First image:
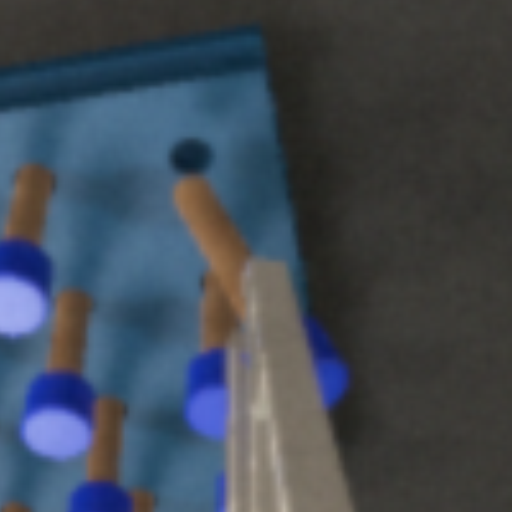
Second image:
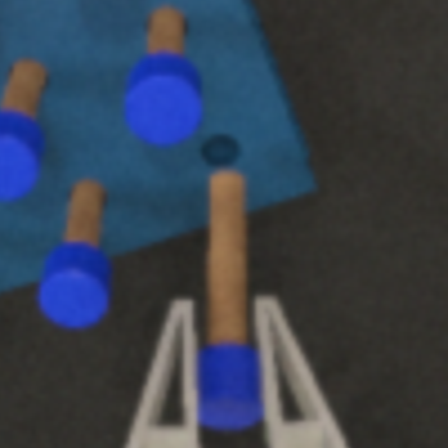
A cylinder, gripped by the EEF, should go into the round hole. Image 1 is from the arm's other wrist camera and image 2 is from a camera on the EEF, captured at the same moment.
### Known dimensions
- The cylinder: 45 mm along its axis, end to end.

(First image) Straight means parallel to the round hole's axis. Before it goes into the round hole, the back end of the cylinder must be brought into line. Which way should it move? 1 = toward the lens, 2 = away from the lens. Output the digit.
1

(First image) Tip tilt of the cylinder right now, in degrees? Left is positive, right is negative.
+21.3°

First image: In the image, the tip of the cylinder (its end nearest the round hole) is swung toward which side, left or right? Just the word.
left
